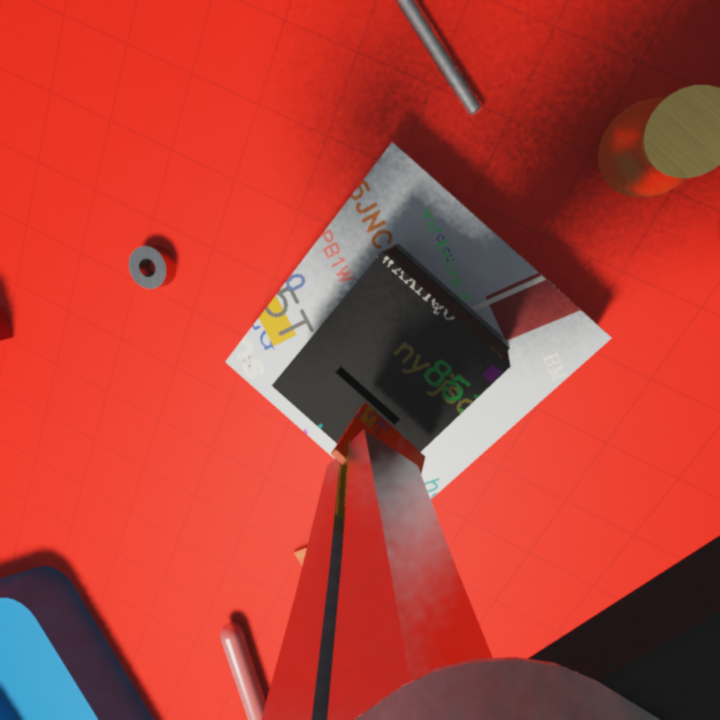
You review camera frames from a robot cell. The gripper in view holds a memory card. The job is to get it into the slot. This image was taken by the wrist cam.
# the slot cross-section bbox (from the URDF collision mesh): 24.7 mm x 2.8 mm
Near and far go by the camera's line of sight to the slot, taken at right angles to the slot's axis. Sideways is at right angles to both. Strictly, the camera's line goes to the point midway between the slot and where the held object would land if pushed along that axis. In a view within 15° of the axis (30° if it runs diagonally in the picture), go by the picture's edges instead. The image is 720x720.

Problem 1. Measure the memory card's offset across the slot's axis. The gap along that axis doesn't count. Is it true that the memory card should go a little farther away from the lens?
No

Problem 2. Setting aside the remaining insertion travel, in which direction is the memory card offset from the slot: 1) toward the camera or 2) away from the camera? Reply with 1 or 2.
2

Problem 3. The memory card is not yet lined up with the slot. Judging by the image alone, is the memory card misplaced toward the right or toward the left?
Toward the right

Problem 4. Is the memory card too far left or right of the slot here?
right
